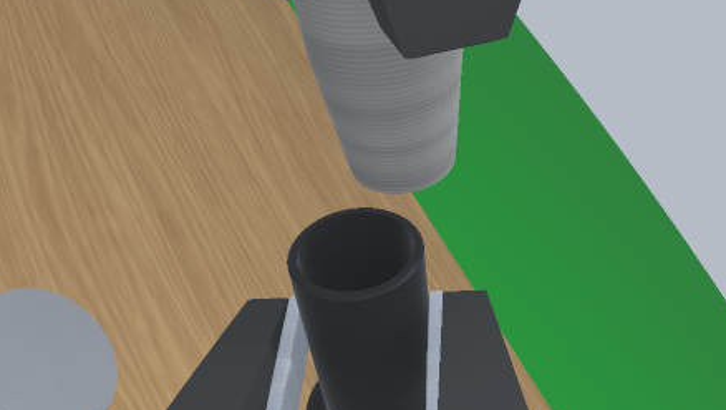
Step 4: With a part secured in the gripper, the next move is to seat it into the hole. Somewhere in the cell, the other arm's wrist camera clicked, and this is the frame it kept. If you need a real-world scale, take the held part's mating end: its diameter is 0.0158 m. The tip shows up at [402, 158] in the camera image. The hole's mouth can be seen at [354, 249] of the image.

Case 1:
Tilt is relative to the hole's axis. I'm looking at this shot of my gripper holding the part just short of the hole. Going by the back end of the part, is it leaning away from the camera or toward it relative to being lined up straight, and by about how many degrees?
Toward the camera, 5°
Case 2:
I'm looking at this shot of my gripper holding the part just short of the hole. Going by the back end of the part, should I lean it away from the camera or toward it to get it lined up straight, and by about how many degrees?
Away from the camera, 5°
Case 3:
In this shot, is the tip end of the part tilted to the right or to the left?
It's tilted to the right.
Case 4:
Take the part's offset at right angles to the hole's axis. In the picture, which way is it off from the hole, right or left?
right
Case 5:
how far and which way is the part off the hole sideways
7 mm right
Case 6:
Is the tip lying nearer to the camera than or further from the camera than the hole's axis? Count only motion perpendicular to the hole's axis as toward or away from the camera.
nearer
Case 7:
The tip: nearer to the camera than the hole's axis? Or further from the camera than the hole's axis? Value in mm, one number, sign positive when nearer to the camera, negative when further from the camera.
9
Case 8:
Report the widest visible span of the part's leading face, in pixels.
106 px
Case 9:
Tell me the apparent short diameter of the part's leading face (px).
66 px
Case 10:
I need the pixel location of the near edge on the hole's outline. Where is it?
[358, 290]
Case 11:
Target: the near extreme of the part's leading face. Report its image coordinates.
[409, 192]
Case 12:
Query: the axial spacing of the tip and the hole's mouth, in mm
20 mm
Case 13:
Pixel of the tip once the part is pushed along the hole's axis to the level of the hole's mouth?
[415, 285]
